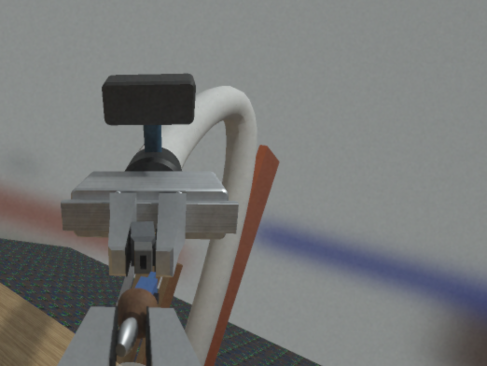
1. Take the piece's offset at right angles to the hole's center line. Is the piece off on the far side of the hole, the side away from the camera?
Yes
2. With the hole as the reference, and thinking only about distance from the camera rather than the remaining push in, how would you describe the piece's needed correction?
Closer to the camera
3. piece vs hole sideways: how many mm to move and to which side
3 mm, left
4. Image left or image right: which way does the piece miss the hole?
Image right
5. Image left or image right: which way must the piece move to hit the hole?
Image left
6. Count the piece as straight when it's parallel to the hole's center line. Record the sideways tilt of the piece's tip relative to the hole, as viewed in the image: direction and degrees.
Right, 14°
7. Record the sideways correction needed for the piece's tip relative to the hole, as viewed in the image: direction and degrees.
Left, 14°
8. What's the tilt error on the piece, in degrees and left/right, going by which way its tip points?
14° right
